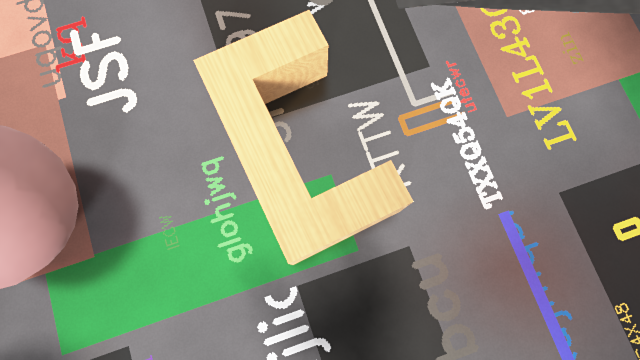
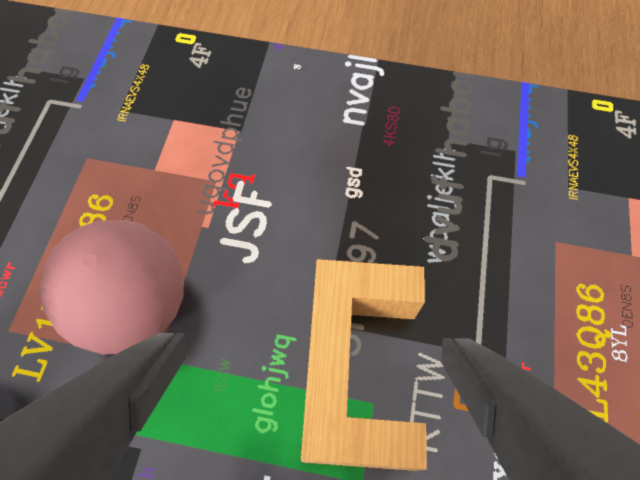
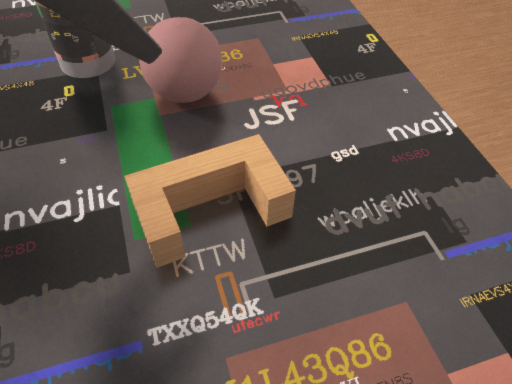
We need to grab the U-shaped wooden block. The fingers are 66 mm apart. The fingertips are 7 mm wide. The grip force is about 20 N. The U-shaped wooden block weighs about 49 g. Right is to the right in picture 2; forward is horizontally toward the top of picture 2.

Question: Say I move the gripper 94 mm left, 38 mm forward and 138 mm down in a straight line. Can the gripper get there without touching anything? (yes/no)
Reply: no
